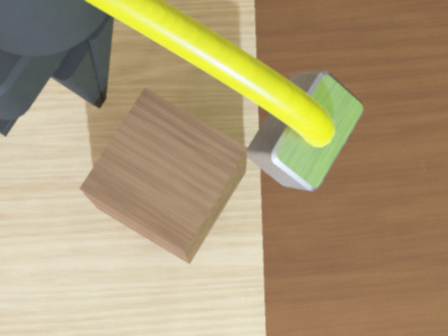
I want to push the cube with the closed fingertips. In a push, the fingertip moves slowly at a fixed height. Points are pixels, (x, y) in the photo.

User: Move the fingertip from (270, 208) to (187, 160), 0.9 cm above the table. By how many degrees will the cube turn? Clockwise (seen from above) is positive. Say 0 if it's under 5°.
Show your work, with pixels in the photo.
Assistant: In the photo, it goes mostly left.
The center of mass is at (168, 179). Projected to the push's height, it's at (170, 187).
The push's line passes above the center of mass.
Pushing left, above the center of mass, turns it counterclockwise.
Answer: -24
